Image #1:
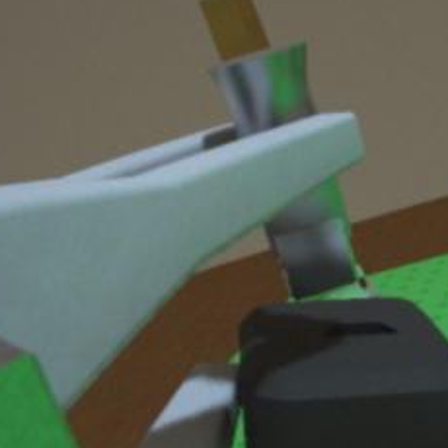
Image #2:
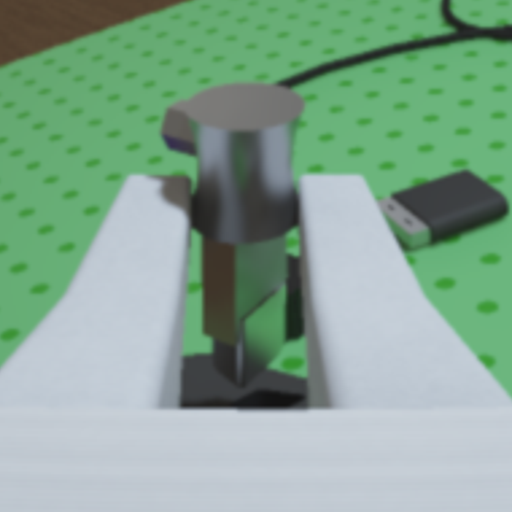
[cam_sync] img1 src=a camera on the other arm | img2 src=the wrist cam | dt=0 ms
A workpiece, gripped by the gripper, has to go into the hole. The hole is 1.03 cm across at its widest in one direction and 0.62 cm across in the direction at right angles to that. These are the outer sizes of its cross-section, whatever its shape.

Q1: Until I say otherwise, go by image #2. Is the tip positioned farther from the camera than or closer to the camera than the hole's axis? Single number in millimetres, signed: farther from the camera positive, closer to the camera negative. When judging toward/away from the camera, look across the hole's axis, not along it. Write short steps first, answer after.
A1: Image #2: tip at (244, 363), hole at (265, 402)
Image #1: tip at (323, 286), hole at (358, 329)
Let g be the gap along the axis, d the offset away from image #2's camera, and s the offset to the right in image #2
s ≈ -2.6 mm
In image #2 it looks 4.3 mm out along the axis: 0.93 g + 0.38 d = 4.3
In image #1 it looks -4.6 mm across the axis (right is positive): 0.77 d + 0.64 s = -4.6
Solving: g = 6.2 mm, d = -3.8 mm
Answer: -3.8
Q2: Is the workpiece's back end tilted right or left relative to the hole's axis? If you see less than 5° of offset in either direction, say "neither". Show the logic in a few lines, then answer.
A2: Tip at (244, 363)
30 mm back along its center line: (245, 121)
If it were straight, that would be at (258, 101)
The difference has a component of 11.3 px left
At about 9.56 px/mm, that's 11.3 / 9.56 = 1.2 mm
Its back end leans asin(1.2 / 30) = 2° that way, so its tip points right
Answer: neither
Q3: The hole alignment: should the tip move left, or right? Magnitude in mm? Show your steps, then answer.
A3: Tip at (244, 363), hole at (265, 402)
Gap along the axis ≈ 6.2 mm
Pushed straight in, it lands at (242, 413)
Its miss has a component of 22.1 px left
Scale that way ≈ 8.55 px/mm
Offset = 22.1 / 8.55 = 2.6 mm
Answer: Right, 2.6 mm
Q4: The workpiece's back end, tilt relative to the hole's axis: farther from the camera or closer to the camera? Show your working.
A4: If it were straight, the workpiece would be seen about 70° from end-on
It's seen about 54° from end-on
Its back end leans 70 - 54 = 16° closer to the camera, so its tip points farther from the camera
Answer: Closer
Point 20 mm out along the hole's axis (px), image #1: (356, 182)
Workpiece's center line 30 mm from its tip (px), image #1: (260, 68)
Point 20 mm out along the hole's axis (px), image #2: (274, 239)
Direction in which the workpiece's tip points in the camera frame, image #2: [0.00, 0.89, 0.46]
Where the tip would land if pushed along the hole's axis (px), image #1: (324, 330)
